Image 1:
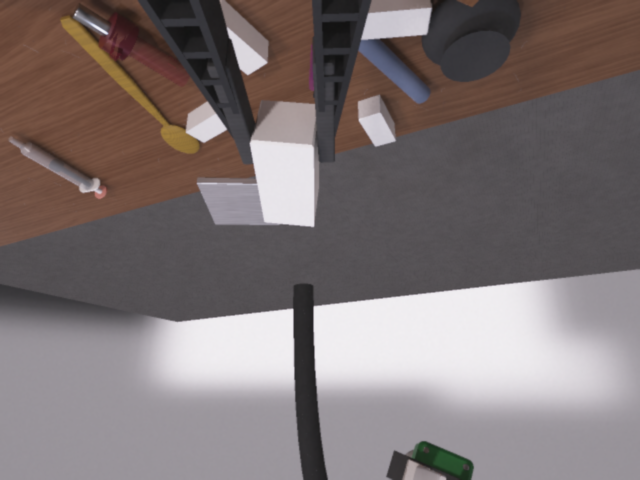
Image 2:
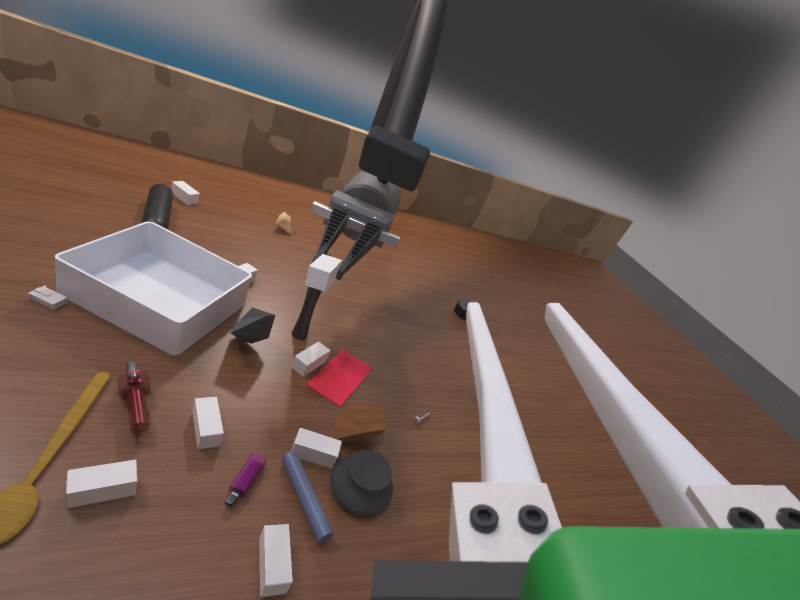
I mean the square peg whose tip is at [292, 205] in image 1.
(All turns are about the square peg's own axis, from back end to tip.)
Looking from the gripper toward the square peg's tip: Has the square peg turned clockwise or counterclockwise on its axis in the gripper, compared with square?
clockwise

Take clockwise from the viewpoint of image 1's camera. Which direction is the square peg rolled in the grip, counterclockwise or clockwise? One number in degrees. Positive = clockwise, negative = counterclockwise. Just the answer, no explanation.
6

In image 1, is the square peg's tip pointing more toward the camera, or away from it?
away
